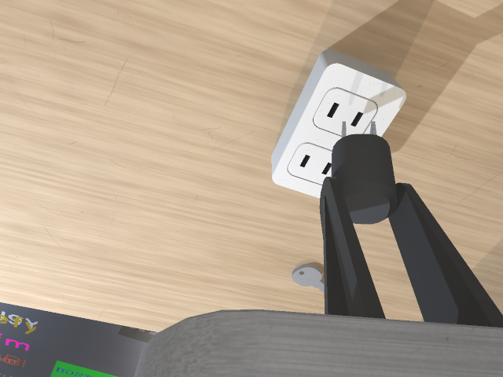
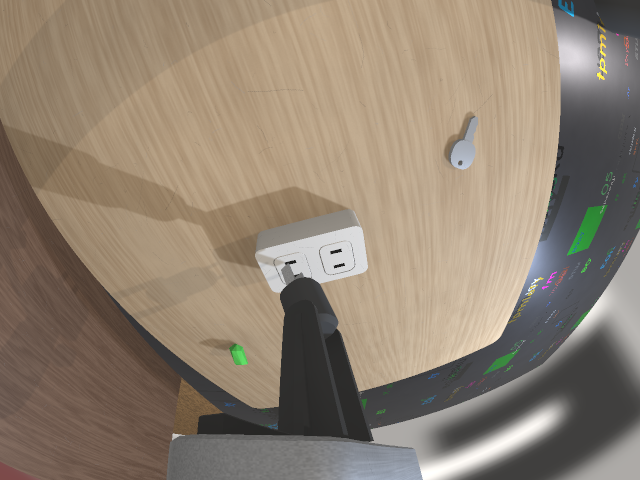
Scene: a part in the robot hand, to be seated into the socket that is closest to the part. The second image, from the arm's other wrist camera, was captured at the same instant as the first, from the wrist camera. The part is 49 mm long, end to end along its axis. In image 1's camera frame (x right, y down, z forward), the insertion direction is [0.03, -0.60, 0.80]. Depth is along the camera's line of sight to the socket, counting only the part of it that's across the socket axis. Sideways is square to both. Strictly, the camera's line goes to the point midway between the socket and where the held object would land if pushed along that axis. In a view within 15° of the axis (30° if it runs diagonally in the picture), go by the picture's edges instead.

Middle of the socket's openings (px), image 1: (345, 114)
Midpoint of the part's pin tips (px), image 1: (357, 126)
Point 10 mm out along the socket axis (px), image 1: (349, 124)
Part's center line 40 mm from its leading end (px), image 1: (362, 190)
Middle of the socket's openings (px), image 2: (293, 269)
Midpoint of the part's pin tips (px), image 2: (291, 271)
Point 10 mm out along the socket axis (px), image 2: (293, 280)
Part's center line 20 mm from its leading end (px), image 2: (300, 293)
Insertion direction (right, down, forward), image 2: [-0.10, -0.58, 0.80]
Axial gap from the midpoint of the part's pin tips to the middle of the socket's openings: 7 mm
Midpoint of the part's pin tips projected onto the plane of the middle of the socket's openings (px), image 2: (291, 263)
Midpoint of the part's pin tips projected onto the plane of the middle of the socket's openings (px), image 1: (354, 119)

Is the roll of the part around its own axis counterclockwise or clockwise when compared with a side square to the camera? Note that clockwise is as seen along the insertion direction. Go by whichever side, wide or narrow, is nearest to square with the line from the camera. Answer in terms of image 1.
Clockwise

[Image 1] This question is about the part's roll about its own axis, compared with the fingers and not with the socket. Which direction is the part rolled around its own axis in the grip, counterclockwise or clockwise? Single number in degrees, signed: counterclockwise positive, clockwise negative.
11

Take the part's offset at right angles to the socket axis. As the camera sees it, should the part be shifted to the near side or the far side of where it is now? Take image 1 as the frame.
the near side

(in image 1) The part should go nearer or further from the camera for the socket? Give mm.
Nearer, 4 mm.

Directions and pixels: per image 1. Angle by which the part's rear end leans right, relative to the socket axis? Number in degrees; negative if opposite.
-12

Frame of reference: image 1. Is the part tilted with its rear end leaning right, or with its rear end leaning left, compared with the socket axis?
Left

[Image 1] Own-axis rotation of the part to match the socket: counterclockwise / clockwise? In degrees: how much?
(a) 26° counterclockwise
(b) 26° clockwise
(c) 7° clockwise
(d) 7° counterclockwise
b

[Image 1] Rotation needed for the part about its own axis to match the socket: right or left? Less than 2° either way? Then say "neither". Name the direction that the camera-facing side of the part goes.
Right

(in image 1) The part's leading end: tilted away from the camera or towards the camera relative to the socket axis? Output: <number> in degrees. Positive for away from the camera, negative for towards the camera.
-6

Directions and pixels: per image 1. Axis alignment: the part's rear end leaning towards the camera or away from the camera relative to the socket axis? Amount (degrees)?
Away, 6°

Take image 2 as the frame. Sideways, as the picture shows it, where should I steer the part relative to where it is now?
Further right
